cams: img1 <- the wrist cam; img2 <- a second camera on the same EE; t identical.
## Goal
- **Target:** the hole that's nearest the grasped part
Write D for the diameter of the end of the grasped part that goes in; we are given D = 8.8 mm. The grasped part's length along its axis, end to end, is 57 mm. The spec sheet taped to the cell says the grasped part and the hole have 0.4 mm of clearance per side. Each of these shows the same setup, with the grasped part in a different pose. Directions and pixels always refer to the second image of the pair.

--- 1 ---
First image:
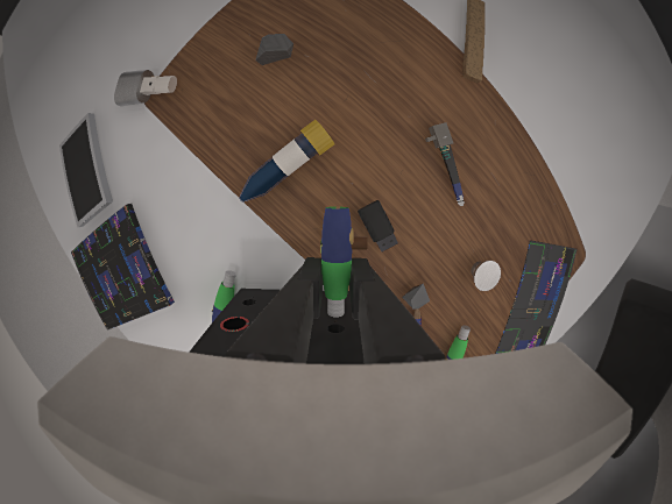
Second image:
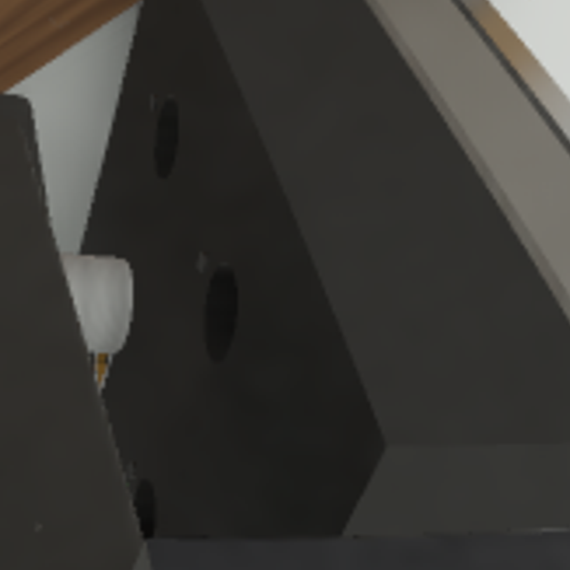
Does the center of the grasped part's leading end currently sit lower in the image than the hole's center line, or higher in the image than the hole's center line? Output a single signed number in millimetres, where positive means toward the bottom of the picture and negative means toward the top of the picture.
0.0
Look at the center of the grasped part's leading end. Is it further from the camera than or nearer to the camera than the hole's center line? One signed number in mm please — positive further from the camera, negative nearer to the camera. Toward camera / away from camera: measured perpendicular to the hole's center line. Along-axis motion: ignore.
0.0
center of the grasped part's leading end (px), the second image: [120, 306]

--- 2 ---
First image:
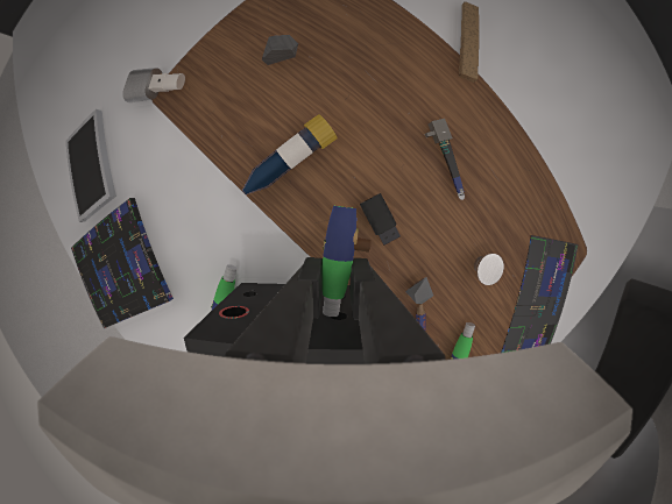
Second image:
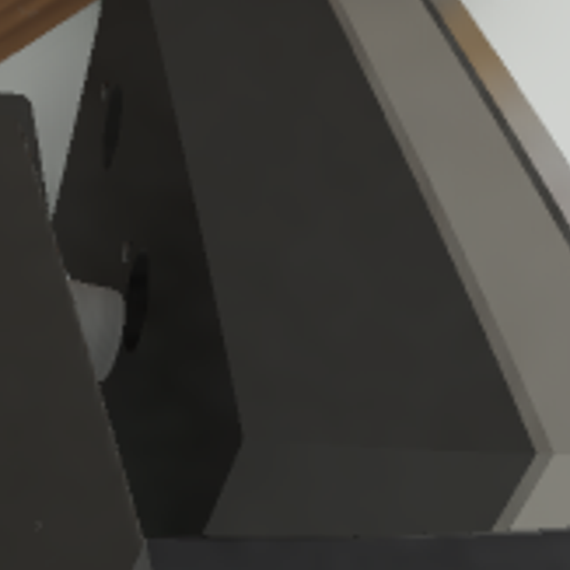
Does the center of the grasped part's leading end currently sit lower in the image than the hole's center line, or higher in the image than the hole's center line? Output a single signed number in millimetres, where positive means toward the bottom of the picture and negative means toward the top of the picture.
3.5
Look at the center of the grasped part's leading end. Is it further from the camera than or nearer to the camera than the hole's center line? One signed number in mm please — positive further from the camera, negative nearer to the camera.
2.8
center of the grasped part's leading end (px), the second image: [108, 337]

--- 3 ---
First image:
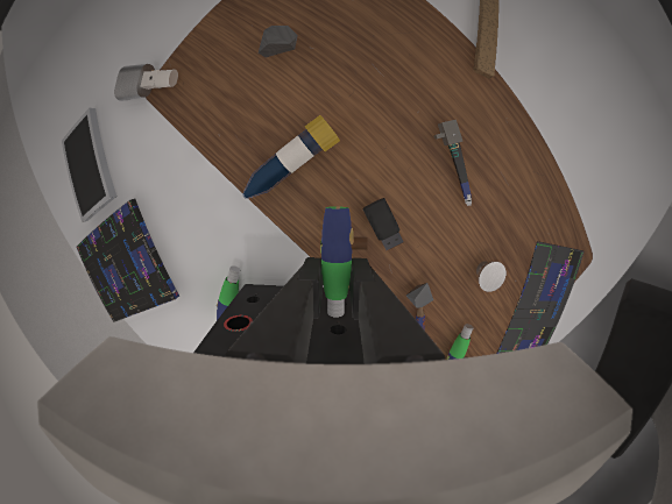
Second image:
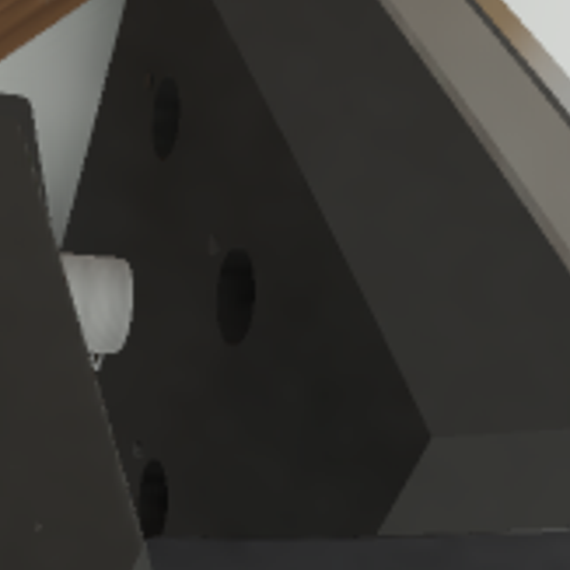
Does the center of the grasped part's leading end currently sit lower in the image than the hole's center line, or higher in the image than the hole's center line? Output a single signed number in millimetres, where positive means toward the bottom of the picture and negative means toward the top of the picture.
1.2
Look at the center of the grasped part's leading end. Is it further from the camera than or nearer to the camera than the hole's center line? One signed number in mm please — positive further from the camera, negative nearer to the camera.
0.7
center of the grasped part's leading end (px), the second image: [120, 306]

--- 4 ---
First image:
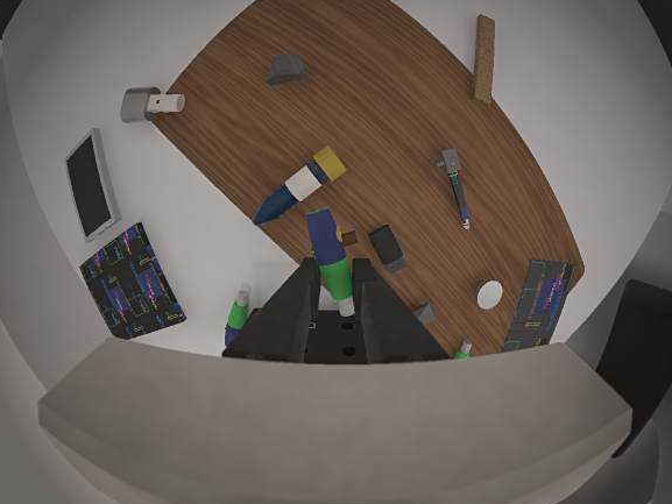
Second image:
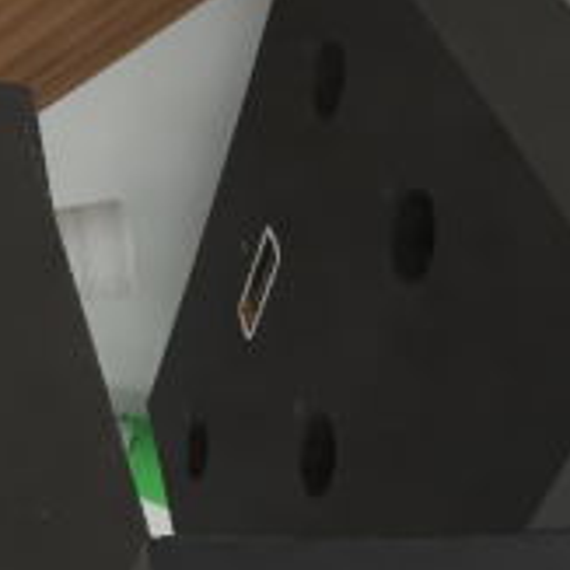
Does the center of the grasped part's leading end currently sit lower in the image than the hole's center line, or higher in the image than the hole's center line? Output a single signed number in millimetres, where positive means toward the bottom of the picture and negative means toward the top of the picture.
2.7
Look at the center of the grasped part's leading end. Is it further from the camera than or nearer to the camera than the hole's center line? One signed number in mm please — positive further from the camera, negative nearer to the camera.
-1.1
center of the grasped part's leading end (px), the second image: [128, 247]
